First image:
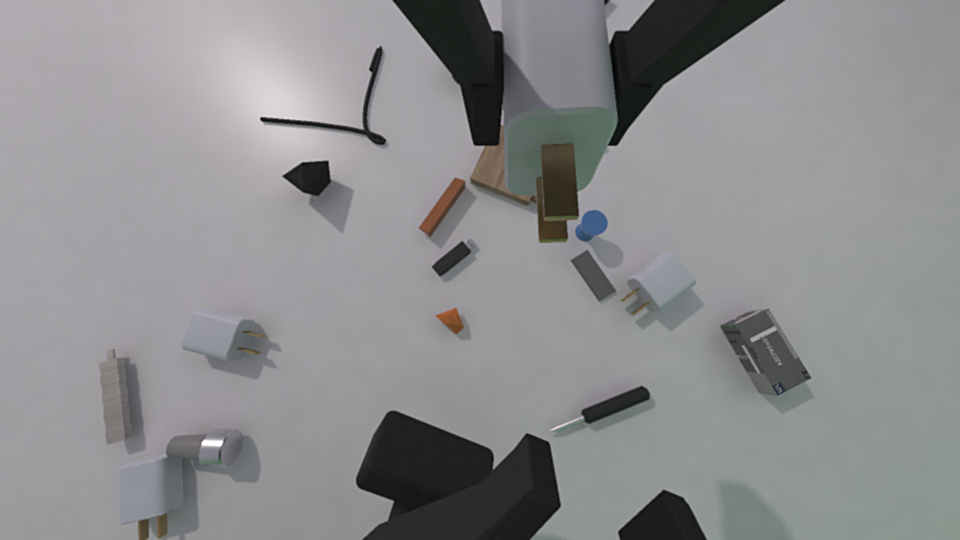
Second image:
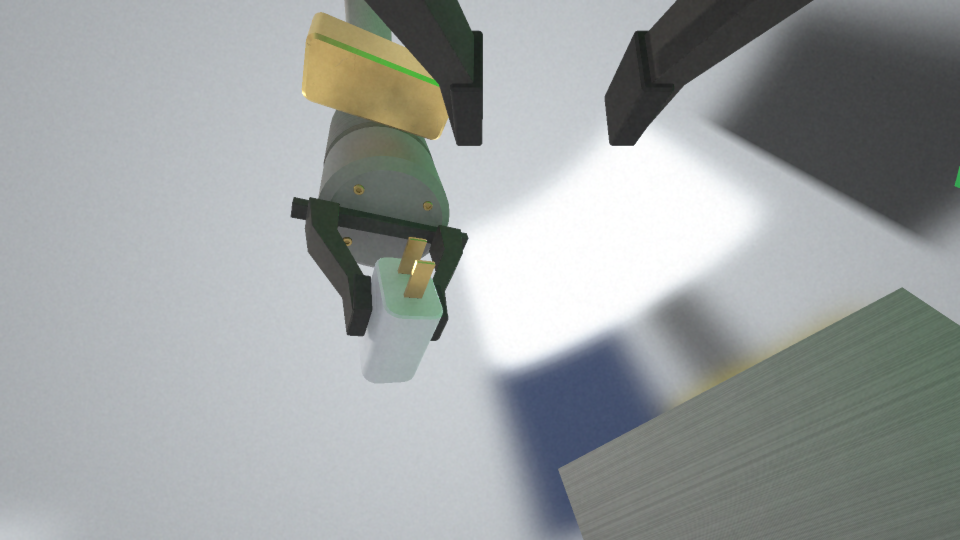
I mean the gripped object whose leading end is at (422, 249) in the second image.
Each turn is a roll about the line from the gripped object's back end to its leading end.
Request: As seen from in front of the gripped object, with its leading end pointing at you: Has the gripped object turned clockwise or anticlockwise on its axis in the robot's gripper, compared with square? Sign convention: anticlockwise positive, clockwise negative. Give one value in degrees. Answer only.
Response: 5
